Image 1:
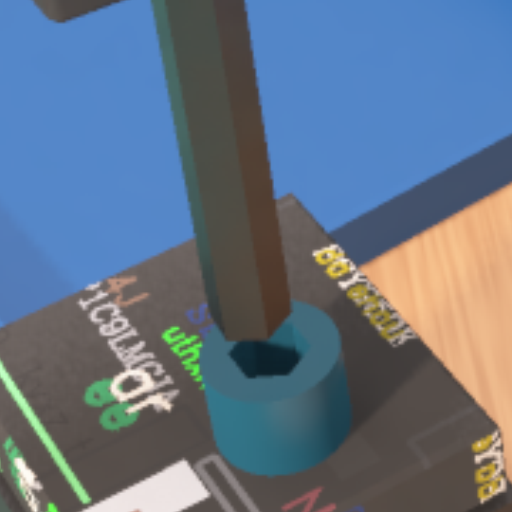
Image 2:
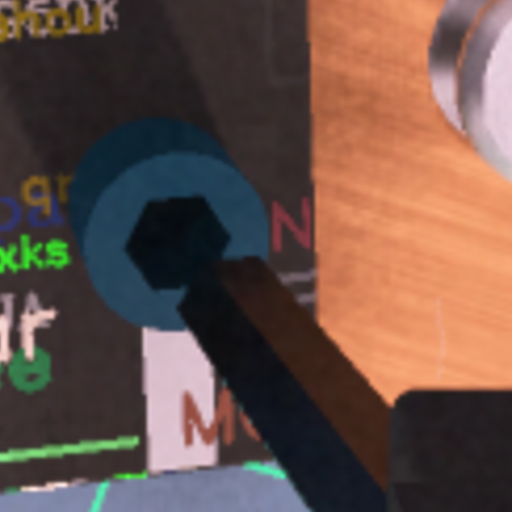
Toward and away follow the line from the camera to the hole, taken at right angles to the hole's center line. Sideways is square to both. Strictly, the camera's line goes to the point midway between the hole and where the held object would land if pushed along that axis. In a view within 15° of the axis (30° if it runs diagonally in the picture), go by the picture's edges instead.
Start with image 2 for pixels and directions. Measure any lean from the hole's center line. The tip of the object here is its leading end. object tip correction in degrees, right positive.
3
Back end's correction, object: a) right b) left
b
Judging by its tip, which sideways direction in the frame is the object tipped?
Left
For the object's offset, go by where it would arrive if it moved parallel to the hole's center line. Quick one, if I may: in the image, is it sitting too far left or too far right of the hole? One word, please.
right
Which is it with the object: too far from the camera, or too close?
Too far from the camera, 3.4 mm.
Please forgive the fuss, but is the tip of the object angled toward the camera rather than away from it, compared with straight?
Yes
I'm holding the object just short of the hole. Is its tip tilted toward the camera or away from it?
Toward the camera.
